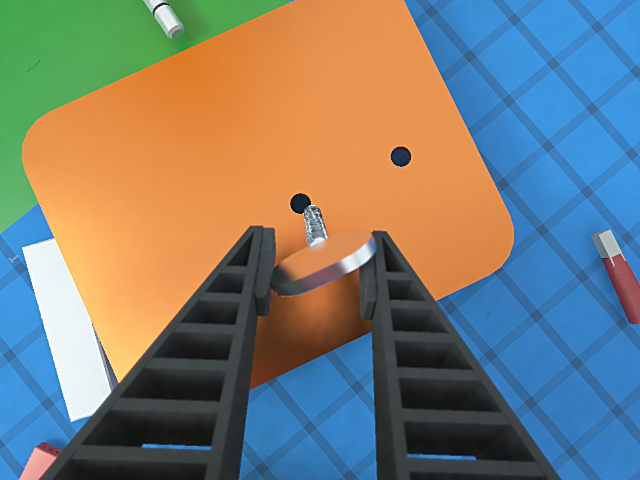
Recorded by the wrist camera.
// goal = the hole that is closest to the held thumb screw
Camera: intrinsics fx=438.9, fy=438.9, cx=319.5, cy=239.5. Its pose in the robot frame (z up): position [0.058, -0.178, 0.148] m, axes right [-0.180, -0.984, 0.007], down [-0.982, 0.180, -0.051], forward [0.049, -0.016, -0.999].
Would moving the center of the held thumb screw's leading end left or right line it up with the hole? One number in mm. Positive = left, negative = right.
3
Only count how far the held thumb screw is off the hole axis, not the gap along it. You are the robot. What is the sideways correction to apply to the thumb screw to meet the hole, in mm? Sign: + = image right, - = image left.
-3 mm
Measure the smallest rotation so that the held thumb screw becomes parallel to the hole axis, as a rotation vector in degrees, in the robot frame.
[0, 20, 0]
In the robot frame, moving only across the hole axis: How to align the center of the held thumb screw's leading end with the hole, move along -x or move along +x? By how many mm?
4 mm +x
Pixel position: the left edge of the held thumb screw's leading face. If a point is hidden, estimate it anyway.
[303, 213]
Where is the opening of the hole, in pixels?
[300, 203]
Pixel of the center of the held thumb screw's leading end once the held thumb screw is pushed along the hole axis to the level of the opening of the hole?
[312, 214]
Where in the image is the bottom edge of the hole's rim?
[300, 213]
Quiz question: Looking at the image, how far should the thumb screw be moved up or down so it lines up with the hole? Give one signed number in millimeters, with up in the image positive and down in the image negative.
+3 mm
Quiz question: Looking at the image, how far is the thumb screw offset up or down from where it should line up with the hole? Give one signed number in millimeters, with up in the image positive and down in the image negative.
-3 mm
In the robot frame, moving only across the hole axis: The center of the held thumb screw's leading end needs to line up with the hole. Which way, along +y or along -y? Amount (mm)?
3 mm +y
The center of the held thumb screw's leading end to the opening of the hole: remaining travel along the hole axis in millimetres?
Hard to tell from nearly end-on: roughly 0 to 6 mm. A side view would settle it.
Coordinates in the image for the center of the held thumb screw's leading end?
[312, 213]
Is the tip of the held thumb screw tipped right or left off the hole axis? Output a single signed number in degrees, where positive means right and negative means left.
-3
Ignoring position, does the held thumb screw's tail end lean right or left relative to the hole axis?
right
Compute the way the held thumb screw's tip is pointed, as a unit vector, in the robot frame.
[0.35, 0.00, -0.94]
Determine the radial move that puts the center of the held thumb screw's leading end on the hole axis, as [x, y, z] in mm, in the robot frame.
[3.8, 2.8, 0.0]
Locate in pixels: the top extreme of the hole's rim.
[300, 193]
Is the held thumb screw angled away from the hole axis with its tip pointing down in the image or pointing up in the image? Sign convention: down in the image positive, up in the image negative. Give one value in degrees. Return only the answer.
-20
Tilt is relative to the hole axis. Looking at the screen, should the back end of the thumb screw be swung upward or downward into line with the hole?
upward
